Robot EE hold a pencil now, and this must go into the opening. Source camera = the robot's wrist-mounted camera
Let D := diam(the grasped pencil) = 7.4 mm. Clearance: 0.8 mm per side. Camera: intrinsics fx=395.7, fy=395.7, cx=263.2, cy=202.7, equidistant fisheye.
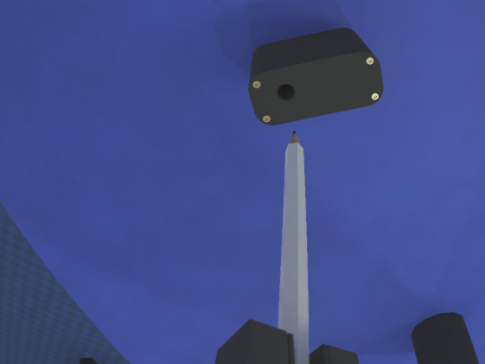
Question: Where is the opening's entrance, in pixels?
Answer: [285, 92]
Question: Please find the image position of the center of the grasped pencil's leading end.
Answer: [294, 131]
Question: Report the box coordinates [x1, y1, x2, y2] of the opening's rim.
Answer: [277, 84, 294, 100]
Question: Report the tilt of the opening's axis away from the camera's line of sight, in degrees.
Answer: 22.3
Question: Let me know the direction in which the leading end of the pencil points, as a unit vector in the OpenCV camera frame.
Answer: [0.06, -0.59, 0.81]
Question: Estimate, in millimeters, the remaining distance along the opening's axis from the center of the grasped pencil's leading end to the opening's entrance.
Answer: 38.2 mm
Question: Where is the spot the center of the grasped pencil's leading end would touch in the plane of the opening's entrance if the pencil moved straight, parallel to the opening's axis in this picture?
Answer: [290, 97]
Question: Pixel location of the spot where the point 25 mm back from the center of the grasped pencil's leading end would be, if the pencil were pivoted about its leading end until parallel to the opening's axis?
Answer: [297, 161]
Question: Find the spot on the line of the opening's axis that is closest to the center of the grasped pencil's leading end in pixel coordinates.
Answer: [289, 125]
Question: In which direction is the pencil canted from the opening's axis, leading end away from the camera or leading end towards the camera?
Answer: away
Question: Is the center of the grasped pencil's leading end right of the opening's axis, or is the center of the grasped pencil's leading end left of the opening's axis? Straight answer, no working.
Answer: right
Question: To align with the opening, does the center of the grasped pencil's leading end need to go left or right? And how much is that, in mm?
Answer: 2.0 mm left
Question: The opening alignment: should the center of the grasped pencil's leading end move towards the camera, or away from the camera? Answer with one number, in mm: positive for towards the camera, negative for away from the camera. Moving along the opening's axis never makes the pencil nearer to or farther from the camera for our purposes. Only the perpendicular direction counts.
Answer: 3.4
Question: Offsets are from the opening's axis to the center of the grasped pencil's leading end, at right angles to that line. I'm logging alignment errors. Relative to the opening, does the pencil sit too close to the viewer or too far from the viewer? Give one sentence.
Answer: It sits too far from the viewer.
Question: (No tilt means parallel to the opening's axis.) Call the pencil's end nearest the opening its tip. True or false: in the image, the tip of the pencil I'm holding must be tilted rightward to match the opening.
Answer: False
